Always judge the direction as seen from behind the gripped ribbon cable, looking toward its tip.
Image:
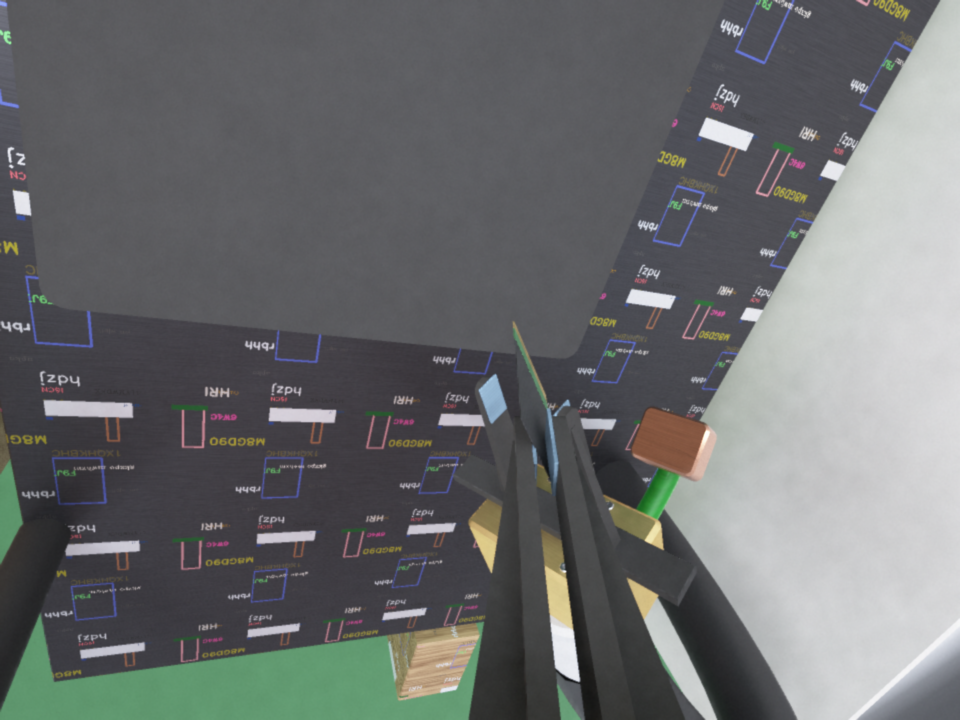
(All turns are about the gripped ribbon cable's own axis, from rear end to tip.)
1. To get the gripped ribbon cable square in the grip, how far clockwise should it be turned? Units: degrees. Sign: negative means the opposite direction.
21.4
